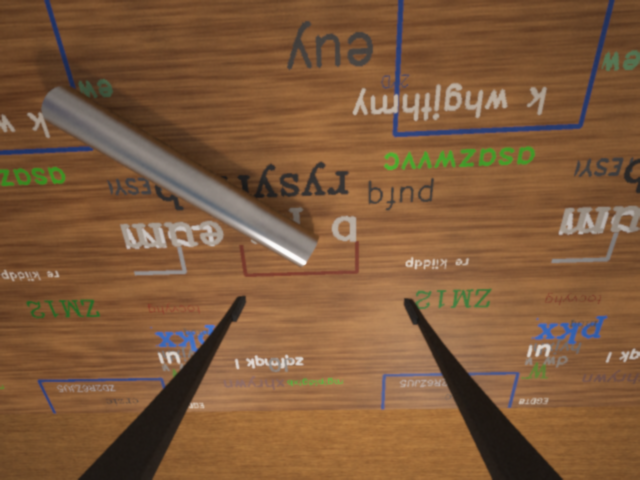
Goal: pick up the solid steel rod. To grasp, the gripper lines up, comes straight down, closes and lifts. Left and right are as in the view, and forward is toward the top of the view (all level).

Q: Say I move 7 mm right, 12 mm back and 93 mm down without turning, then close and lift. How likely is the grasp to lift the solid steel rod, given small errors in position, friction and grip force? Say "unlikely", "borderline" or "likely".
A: unlikely
